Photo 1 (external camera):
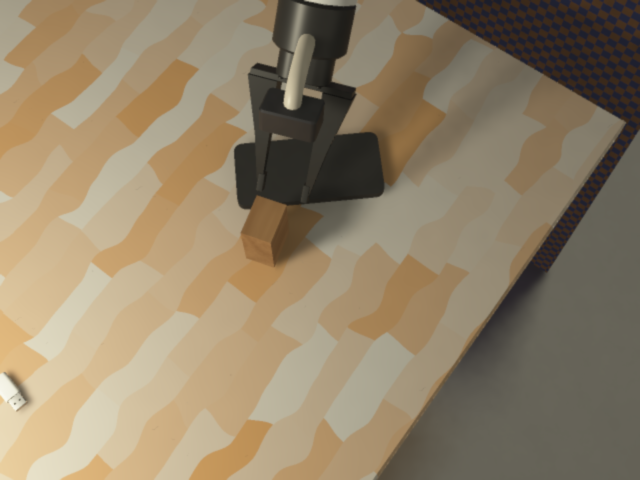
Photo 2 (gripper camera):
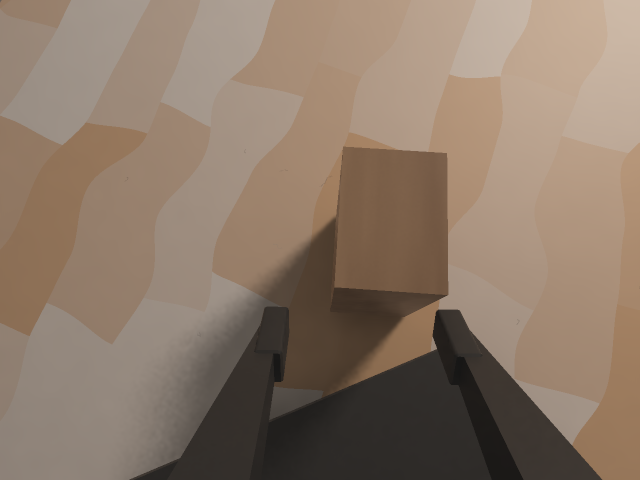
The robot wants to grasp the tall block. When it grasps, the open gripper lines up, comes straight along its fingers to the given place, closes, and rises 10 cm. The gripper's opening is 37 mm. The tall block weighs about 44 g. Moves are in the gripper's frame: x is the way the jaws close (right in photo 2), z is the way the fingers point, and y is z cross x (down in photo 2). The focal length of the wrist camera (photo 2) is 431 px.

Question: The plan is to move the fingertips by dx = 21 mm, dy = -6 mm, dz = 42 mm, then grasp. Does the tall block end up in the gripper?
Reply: No.
